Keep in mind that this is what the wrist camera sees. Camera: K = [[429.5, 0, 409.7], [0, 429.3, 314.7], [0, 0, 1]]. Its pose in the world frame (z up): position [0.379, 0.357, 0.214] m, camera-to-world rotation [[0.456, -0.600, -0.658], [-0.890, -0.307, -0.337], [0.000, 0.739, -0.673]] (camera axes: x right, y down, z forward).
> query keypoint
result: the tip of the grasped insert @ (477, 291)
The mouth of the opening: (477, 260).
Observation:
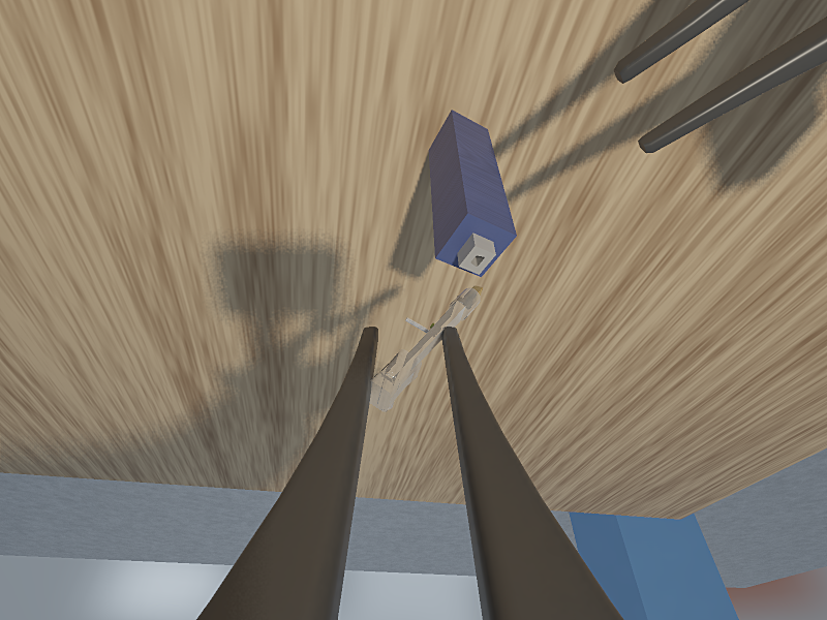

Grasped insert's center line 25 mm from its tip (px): (443, 326)
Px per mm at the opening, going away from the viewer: 2.1
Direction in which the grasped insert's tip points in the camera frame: [0.51, -0.46, 0.73]
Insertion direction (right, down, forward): [0.00, -0.74, 0.67]
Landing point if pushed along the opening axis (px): (472, 259)
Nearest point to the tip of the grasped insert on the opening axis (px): (482, 292)
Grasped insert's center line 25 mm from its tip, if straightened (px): (485, 350)
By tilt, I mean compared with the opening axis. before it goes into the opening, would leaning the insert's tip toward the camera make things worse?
no
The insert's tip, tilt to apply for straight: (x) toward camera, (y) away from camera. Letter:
x
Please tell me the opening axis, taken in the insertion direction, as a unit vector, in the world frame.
[0.00, 0.00, -1.00]
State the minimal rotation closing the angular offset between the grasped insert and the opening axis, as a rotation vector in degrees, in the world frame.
[34, 2, 0]
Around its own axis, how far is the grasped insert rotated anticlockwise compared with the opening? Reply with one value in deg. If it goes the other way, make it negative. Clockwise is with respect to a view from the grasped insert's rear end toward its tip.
16.8
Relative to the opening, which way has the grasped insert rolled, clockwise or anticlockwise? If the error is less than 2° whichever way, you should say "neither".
Anticlockwise
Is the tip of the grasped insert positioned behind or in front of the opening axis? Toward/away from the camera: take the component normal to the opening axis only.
In front
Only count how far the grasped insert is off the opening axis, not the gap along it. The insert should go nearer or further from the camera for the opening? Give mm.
Further, 0.8 mm.
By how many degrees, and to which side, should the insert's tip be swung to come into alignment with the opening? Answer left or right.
26.5 degrees, left
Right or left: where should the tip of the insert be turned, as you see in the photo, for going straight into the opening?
left
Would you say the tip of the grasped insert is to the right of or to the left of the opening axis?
Left
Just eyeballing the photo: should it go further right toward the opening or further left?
It should go further right.
